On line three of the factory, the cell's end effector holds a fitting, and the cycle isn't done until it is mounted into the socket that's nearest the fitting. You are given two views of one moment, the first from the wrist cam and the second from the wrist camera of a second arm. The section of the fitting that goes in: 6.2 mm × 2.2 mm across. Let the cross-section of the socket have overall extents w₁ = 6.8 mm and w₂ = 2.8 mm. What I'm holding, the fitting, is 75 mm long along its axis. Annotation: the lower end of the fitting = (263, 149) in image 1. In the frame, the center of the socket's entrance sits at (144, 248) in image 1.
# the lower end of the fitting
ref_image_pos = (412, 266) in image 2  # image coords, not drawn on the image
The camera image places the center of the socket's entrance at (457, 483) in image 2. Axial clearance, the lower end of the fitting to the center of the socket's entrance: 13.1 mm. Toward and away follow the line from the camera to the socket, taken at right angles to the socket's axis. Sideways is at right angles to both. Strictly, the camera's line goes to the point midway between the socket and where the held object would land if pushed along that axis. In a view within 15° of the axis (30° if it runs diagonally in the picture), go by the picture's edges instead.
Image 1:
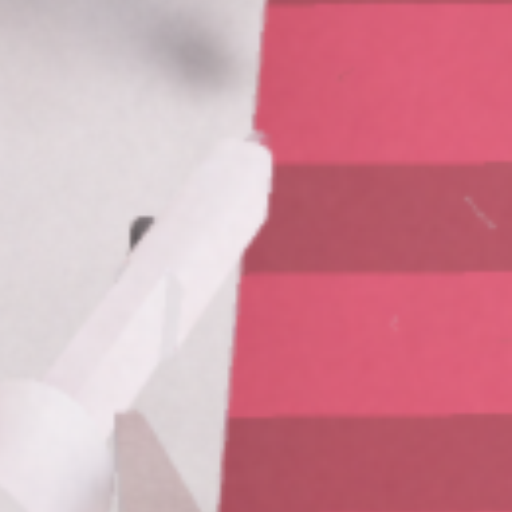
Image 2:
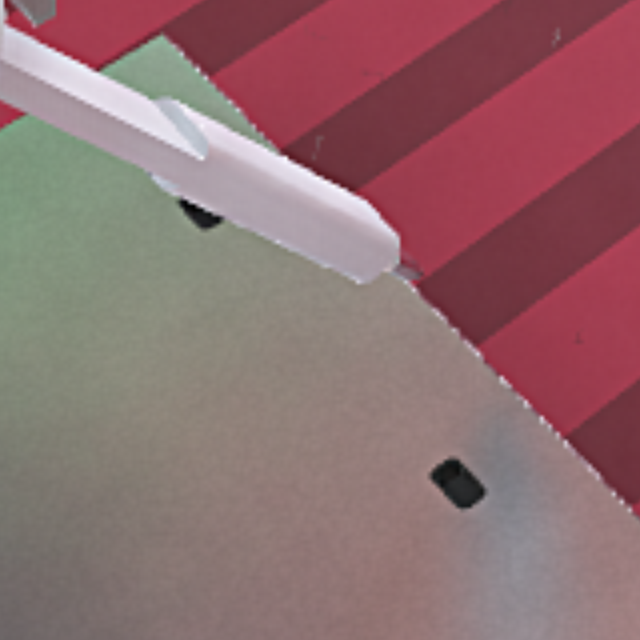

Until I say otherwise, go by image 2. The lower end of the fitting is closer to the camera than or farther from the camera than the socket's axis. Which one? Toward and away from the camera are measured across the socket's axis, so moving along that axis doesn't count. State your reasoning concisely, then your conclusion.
Image 2: tip at (412, 266), socket at (457, 483)
Image 1: tip at (263, 149), socket at (144, 248)
Let g be the gap along the axis, d the offset away from image 2's camera, and s the offset to the right in image 2
s ≈ 8.1 mm
In image 2 it looks 22.2 mm out along the axis: 0.67 g + 0.74 d - 0.02 s = 22.2
In image 1 it looks -8.6 mm out along the axis: 0.39 g - 0.87 d + 0.29 s = -8.6
Solving: g = 13.0 mm, d = 18.4 mm
Final answer: Farther
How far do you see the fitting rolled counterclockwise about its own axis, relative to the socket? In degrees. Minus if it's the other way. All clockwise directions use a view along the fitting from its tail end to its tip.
-2
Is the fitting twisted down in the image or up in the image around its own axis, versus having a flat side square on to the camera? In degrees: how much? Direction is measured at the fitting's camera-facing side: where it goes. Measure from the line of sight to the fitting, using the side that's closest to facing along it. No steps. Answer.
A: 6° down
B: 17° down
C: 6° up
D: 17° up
B
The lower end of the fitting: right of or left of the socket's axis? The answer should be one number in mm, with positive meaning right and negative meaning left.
8.1
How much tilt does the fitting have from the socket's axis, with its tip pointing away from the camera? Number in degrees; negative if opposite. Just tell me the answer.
10
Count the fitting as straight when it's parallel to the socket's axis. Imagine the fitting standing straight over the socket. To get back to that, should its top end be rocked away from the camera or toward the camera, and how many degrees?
Away from the camera, 10 degrees.
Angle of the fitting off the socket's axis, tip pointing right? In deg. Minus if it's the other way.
21
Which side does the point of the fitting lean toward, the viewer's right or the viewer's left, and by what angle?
The viewer's right, 21°
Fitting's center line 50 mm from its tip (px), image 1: (88, 391)
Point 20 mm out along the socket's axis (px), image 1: (154, 323)
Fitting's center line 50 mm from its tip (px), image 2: (46, 83)
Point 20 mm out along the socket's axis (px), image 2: (381, 370)
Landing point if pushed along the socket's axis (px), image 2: (458, 341)
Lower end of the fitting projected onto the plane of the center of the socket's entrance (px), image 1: (250, 108)
